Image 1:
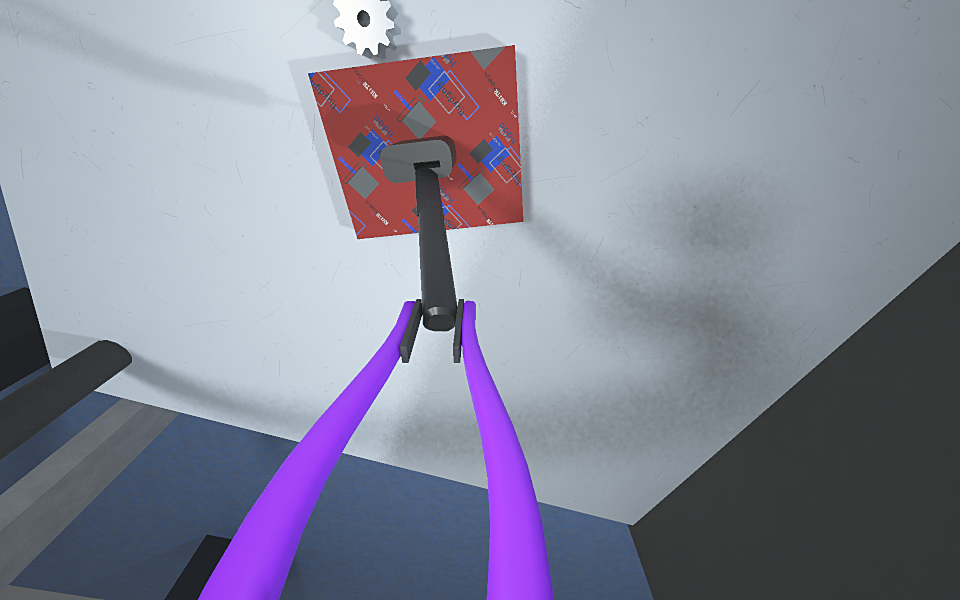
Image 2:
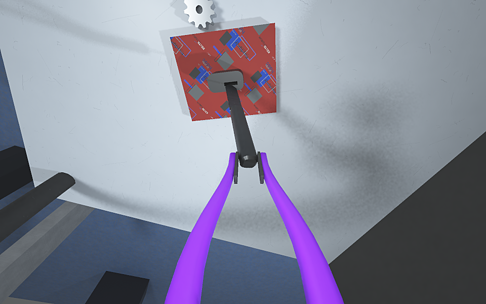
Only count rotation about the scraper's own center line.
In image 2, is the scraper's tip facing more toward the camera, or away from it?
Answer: away

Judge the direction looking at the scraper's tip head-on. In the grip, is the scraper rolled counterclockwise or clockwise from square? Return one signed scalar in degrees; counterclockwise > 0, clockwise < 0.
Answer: 15
